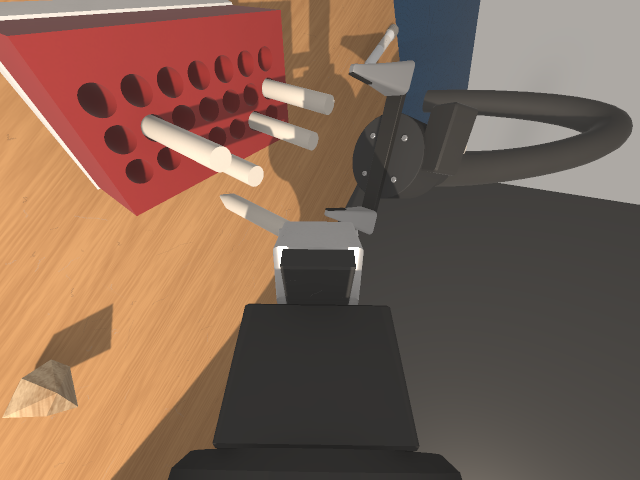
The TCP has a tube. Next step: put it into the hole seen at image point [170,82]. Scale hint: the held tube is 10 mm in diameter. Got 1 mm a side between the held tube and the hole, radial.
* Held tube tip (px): x=221, y=196
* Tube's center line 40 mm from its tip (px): x=270, y=221
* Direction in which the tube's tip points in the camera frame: [-0.82, -0.42, 0.39]
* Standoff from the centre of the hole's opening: 11 mm
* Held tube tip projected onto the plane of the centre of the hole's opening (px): x=209, y=189
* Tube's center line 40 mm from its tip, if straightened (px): x=269, y=223
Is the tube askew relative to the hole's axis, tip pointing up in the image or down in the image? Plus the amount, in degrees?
Down, 1 deg
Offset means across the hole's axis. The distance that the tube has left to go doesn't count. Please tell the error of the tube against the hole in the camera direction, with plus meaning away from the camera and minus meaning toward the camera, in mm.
+39 mm
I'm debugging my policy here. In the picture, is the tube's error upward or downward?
Downward
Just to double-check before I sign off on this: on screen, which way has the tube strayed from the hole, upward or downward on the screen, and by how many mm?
Downward, 42 mm
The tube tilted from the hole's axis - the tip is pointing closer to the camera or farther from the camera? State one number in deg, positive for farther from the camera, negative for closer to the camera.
0
